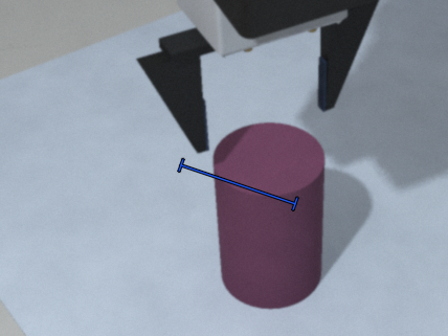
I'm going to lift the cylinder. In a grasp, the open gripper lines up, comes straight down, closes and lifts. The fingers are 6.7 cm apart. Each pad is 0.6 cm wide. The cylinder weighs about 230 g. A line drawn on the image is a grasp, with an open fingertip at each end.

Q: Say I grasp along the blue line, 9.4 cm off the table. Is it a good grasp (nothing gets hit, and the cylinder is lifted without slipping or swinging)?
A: No.
